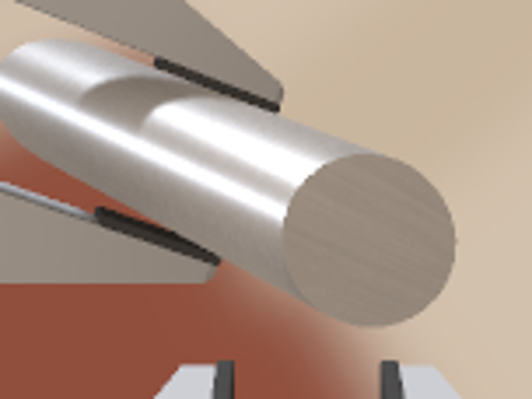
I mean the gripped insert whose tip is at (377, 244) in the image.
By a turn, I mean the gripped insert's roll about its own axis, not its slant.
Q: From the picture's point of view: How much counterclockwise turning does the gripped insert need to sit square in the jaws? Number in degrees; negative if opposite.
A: 5

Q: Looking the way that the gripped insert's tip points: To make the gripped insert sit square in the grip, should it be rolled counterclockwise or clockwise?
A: Clockwise

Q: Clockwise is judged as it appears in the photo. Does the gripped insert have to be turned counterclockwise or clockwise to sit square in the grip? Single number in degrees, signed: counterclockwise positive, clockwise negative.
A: 5

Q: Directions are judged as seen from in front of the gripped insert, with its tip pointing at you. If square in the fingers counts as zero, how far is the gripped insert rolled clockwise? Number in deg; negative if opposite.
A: 5
